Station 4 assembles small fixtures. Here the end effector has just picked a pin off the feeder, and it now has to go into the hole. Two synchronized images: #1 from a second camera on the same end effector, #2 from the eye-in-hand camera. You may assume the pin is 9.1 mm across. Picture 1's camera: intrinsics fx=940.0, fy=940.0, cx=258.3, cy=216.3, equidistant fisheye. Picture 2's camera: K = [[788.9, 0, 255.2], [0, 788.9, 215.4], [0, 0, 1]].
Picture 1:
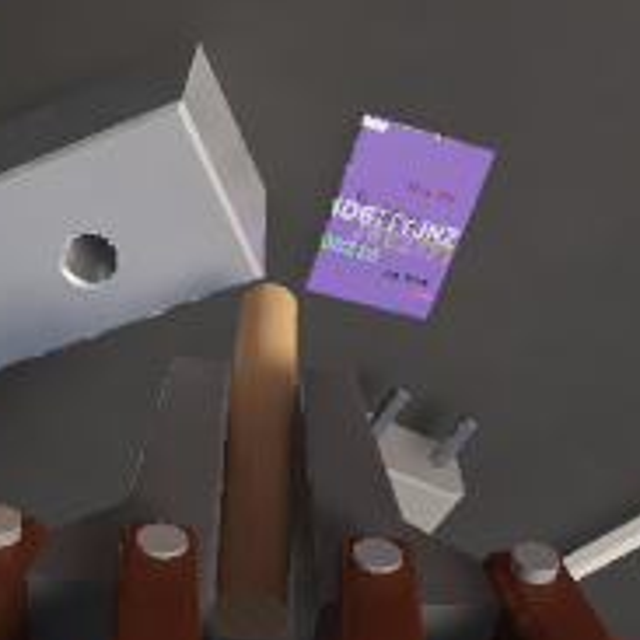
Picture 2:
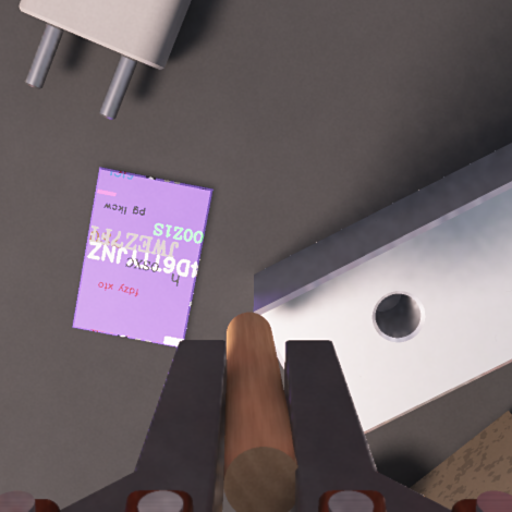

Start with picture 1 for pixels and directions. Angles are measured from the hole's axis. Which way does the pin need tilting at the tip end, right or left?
Left
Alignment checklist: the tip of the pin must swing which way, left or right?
left
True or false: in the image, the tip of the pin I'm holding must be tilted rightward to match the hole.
False
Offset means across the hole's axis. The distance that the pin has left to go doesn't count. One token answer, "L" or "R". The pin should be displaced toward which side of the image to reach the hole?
L
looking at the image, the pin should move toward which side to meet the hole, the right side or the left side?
the left side
